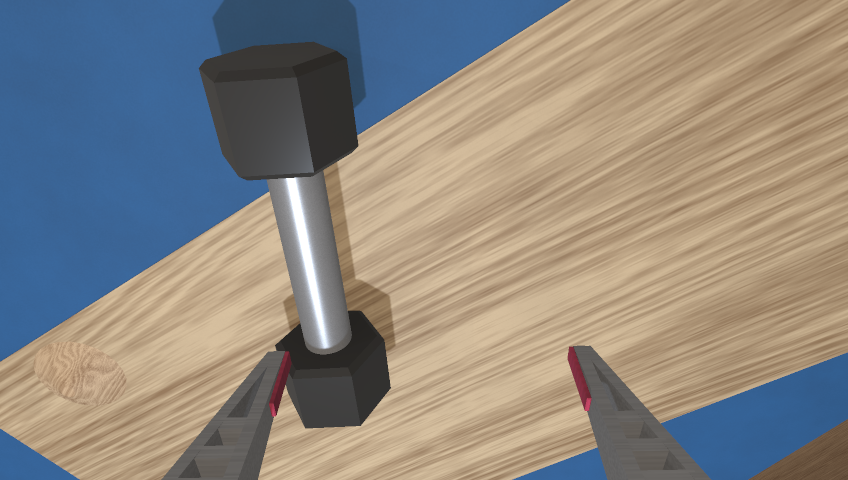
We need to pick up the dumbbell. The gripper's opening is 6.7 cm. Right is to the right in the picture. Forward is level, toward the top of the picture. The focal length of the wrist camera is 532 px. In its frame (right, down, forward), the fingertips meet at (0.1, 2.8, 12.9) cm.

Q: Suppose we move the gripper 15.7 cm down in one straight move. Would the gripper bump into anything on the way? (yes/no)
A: yes
